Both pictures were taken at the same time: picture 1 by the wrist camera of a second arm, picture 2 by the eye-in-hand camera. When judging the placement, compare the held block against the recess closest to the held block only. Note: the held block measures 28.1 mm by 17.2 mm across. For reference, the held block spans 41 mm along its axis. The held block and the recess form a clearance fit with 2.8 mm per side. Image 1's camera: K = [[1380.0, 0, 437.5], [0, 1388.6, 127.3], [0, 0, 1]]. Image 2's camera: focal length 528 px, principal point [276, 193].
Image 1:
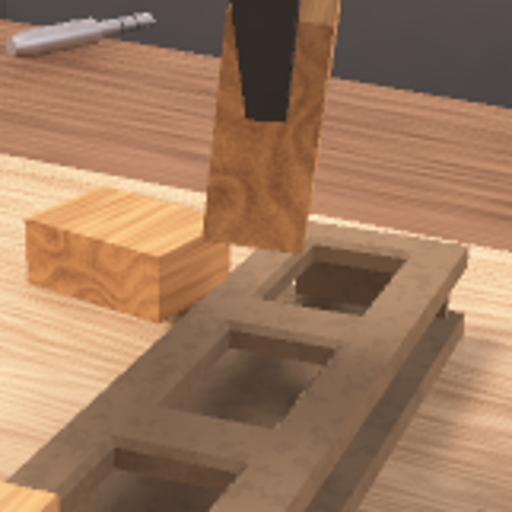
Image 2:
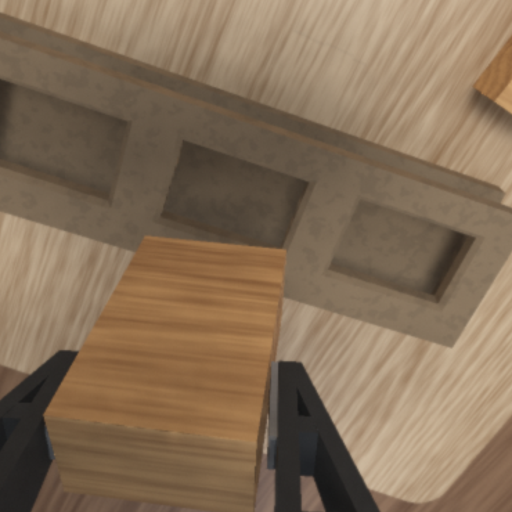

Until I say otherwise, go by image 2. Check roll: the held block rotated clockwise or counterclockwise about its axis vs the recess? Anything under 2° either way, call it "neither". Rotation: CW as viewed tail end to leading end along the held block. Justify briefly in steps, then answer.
Across its leading end, its midline runs from [148, 269] to [284, 283]
Matched to the recess, that would run from [149, 254] to [280, 298]
So it's rolled about 17° counterclockwise
=> counterclockwise
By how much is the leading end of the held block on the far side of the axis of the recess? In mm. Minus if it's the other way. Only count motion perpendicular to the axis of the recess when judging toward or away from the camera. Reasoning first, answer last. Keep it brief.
Image 2: leading end at [215, 276], recess at [233, 202]
Image 1: leading end at [261, 211], recess at [249, 370]
Let g be the gap along the axis, d the offset away from image 2's camera, and s the offset to the right in image 2
s ≈ -0.3 mm
In image 2 it looks 15.6 mm out along the axis: 0.43 g + 0.9 d = 15.6
In image 1 it looks 28.0 mm out along the axis: 0.88 g - 0.13 d + 0.45 s = 28.0
Solving: g = 32.3 mm, d = 1.9 mm
=> 1.9
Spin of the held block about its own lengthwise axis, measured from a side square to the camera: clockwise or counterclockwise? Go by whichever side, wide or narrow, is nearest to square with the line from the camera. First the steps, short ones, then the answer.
Across its leading end, its midline runs from [148, 269] to [284, 283]
Square to the camera, that would run from [149, 256] to [281, 297]
So it's rolled about 15° counterclockwise
=> counterclockwise
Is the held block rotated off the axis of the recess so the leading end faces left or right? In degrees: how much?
right, 4°
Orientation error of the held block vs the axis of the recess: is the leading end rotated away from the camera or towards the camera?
towards
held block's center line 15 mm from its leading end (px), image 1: [270, 135]
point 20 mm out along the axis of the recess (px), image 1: [250, 271]
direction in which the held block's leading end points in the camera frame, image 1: [-0.16, 0.91, 0.38]
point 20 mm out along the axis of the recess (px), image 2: [225, 239]
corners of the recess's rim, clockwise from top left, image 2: [181, 141], [309, 184], [279, 257], [159, 219]
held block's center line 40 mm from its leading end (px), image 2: [156, 458]
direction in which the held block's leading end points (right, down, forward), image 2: [0.11, -0.50, 0.86]
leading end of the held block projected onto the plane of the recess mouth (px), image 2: [230, 209]
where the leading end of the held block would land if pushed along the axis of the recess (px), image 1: [259, 372]
